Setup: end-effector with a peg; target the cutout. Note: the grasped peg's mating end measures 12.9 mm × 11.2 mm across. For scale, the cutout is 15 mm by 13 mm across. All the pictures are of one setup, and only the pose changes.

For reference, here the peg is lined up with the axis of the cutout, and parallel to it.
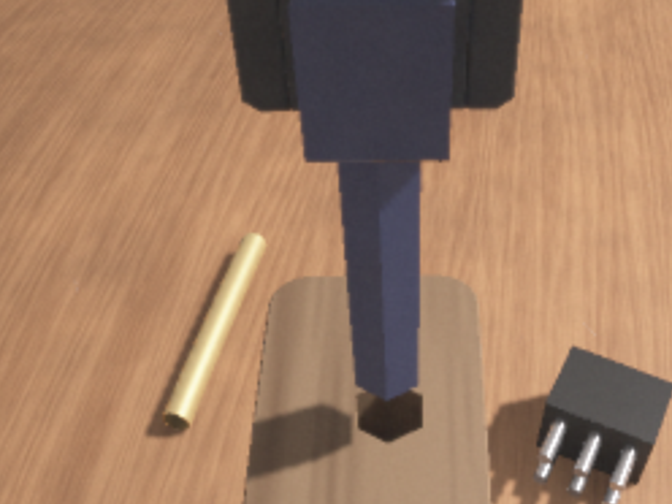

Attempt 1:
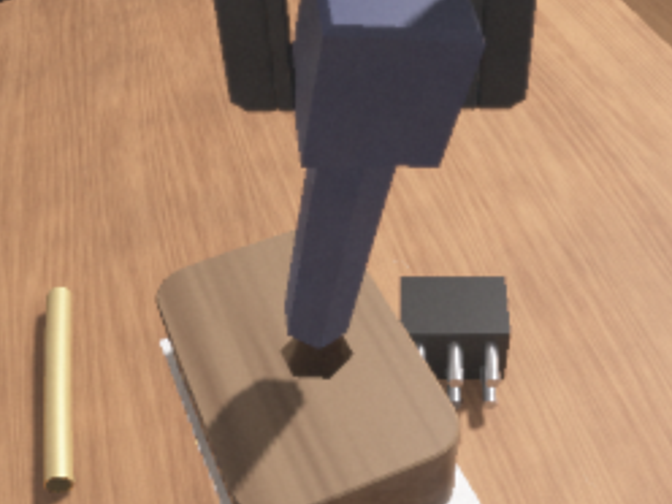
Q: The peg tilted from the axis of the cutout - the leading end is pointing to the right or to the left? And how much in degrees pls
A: 10 degrees left
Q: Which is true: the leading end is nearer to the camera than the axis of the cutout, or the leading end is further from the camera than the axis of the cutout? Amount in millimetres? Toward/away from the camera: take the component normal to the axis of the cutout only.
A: 2.1 mm nearer
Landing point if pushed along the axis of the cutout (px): (320, 359)

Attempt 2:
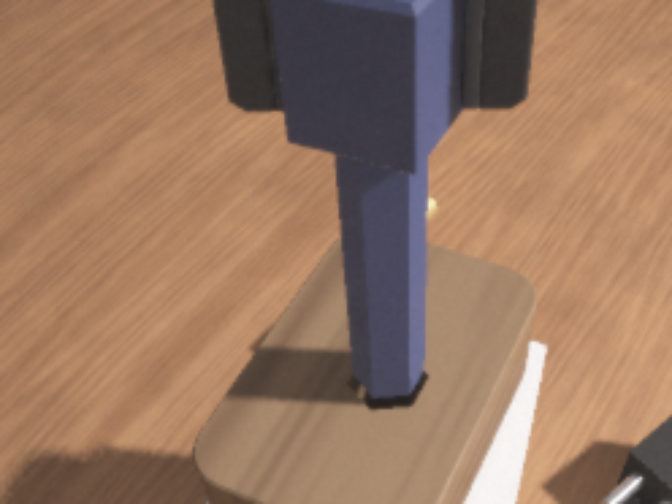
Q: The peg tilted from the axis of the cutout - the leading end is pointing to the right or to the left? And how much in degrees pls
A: 0 degrees
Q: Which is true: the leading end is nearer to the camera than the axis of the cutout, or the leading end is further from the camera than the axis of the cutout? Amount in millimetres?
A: 0.1 mm further
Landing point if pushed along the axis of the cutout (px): (388, 379)

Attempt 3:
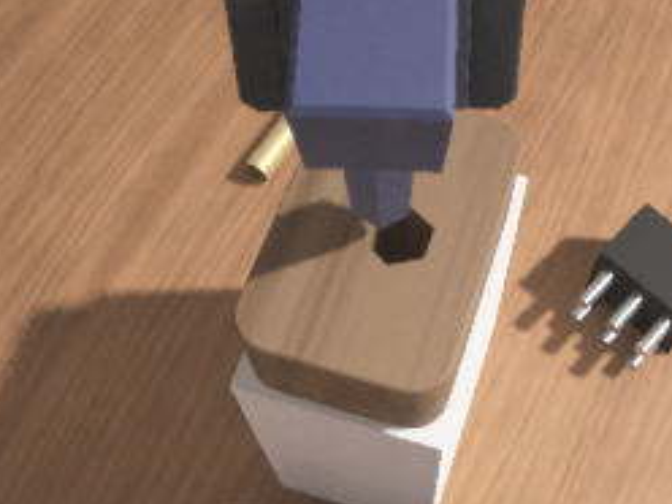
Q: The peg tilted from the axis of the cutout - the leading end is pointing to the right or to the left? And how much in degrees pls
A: 0 degrees
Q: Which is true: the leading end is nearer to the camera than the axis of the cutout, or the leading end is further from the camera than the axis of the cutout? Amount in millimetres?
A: 3.6 mm further
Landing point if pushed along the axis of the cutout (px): (382, 220)
